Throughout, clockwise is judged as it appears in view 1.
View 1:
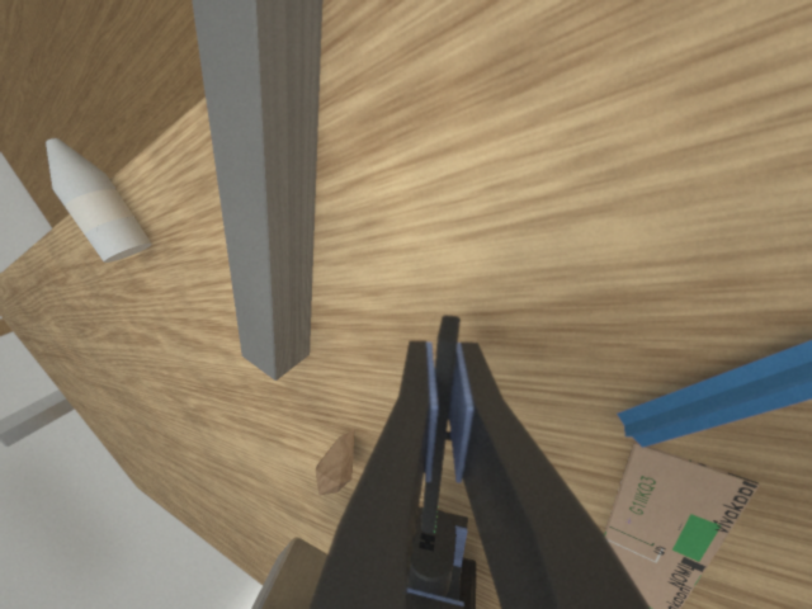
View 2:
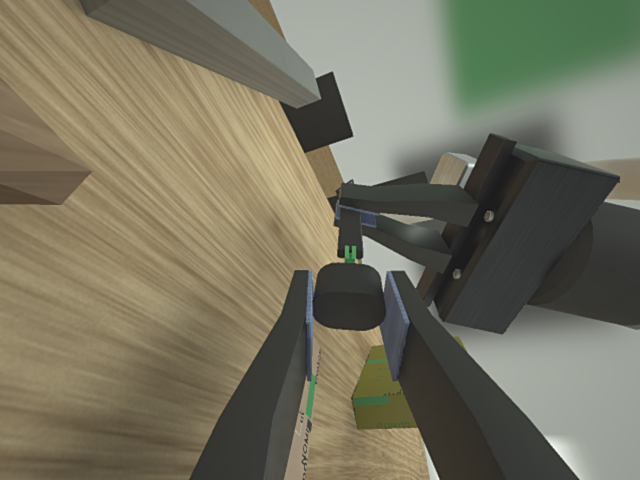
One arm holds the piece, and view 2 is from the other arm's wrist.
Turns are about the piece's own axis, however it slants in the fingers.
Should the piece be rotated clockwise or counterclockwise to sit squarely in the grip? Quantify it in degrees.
Counterclockwise, 11°
